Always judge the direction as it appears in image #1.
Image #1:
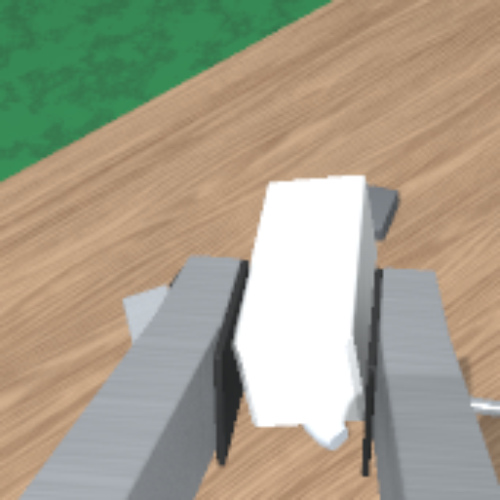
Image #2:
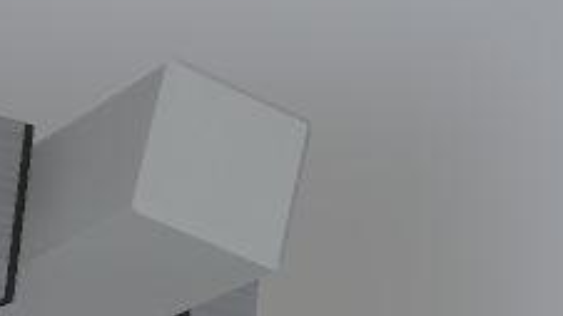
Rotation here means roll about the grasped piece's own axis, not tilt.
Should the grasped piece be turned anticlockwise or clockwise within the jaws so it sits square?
Clockwise
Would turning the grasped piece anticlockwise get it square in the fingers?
No
